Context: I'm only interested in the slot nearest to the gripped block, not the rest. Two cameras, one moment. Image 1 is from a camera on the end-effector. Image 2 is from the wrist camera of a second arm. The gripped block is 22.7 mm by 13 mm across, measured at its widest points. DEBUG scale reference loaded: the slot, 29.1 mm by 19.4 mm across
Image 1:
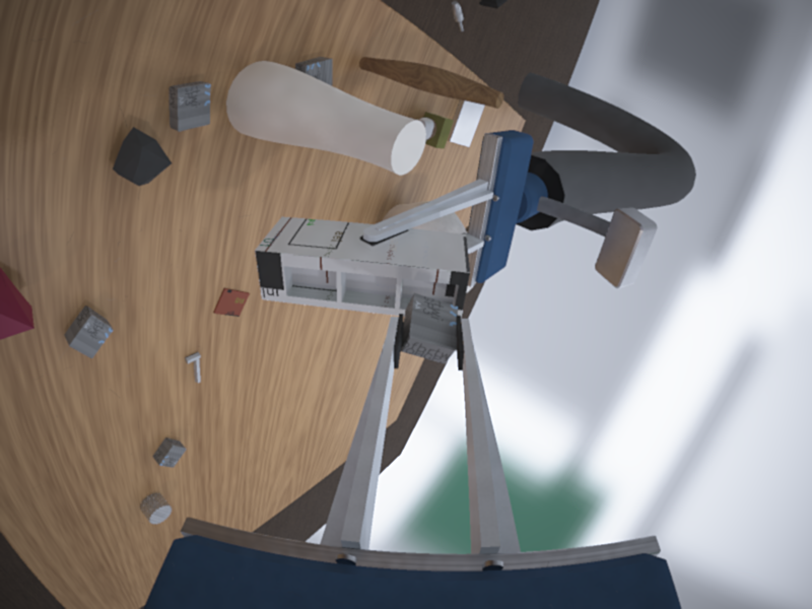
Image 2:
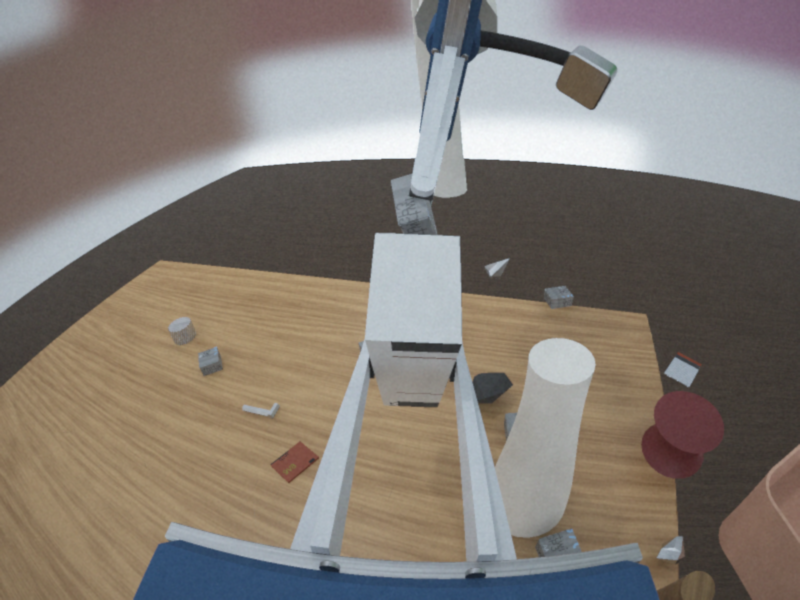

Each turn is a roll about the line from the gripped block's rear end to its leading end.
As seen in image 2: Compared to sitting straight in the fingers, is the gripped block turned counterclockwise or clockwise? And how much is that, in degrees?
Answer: counterclockwise, 20.8°
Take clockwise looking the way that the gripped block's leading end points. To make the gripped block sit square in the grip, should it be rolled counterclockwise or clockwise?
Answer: counterclockwise
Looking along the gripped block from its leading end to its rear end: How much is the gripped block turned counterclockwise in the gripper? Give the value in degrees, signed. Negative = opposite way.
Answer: +20.8
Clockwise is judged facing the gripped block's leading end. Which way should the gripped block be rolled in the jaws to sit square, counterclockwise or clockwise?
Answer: clockwise
